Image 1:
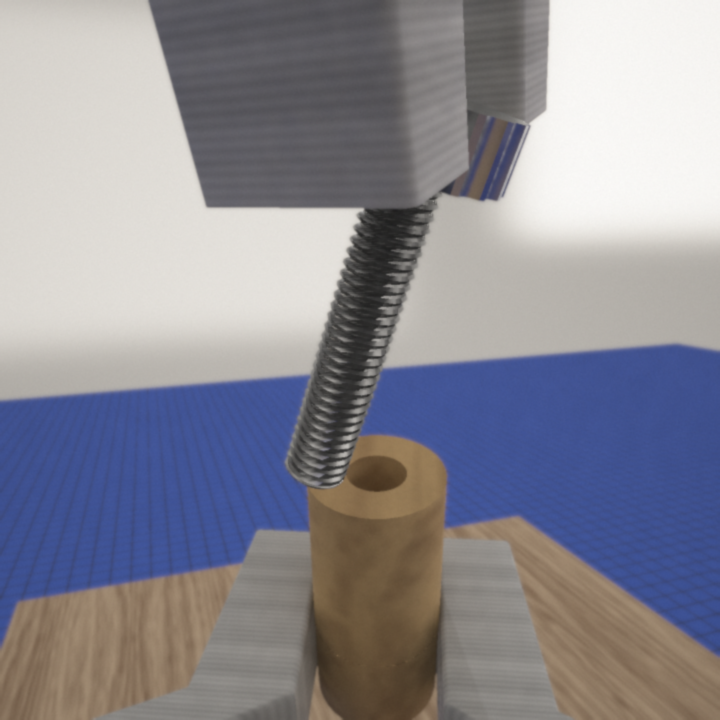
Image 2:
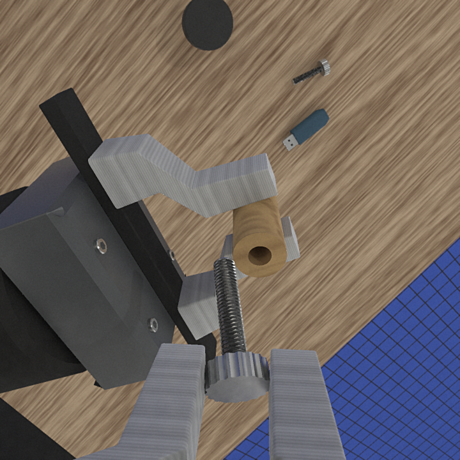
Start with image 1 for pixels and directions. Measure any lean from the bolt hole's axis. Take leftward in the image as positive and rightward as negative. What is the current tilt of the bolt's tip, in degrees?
17°

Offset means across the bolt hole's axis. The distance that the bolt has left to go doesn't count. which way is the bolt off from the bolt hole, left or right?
left

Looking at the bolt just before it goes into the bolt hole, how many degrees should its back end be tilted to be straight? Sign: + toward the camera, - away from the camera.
-2°

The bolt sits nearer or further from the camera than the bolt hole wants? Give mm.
Nearer, 8 mm.
